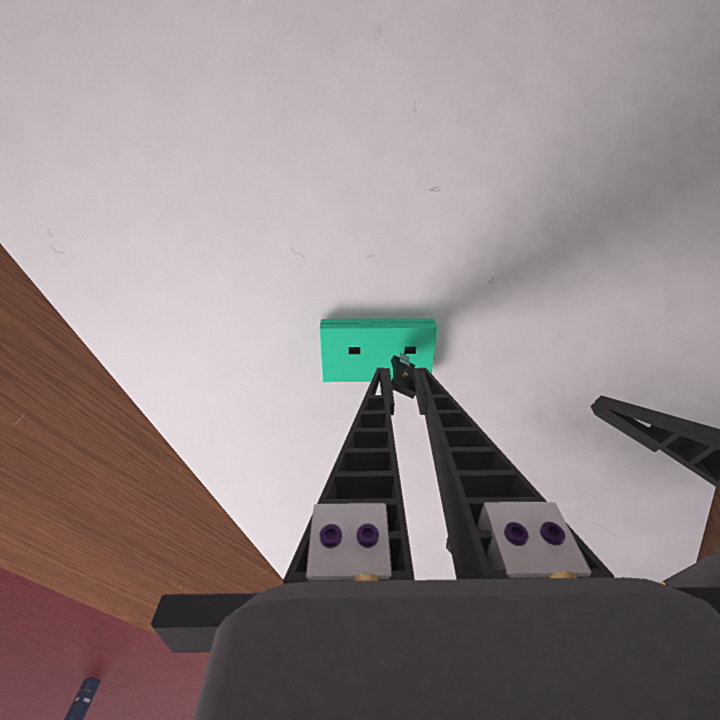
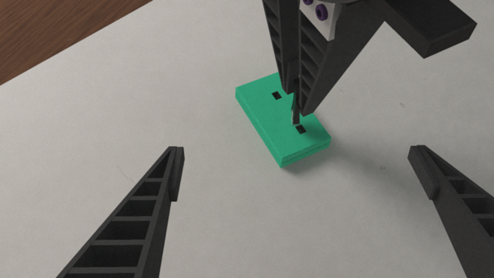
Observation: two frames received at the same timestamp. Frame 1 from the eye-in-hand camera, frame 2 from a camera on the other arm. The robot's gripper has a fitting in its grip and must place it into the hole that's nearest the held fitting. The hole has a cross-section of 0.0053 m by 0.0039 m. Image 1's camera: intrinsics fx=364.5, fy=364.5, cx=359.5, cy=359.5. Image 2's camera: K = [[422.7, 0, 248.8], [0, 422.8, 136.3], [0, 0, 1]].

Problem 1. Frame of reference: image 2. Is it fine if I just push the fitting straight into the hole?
Not yet. Tilt the fitting's rear end 4° to the right and 6° nearer to the camera, pivoting on its leading end. Twist it 25° anticlockwise, as seen from its rear end. Move the fitting 4 mm to the right and 1 mm nearer to the camera. Then slide it straight in.
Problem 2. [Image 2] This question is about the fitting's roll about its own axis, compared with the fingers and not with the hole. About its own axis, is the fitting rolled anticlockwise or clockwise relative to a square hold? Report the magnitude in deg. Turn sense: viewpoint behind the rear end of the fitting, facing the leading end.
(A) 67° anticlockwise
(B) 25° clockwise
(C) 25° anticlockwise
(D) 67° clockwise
B
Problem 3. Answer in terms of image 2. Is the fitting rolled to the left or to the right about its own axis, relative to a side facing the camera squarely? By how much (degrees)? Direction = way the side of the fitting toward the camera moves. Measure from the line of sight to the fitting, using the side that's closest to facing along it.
Can't tell exactly from this view: somewhere between 6° right and 38° right. A closer look or another angle would help.
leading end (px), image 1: x=403, y=357
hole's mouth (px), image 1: x=410, y=350
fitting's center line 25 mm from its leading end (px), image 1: x=402, y=389
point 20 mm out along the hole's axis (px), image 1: x=416, y=375
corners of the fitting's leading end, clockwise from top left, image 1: x=400, y=352, x=409, y=356, x=405, y=362, x=396, y=357
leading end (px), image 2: x=294, y=122
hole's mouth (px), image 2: x=300, y=129
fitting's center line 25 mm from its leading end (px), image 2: x=298, y=85
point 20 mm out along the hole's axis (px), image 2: x=306, y=104
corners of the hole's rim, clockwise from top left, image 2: x=294, y=126, x=301, y=124, x=306, y=131, x=300, y=134
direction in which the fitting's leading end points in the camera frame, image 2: [0.01, 0.66, 0.75]
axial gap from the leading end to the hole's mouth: 3 mm
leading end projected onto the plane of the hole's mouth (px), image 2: x=294, y=125
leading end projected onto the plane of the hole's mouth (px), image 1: x=402, y=354
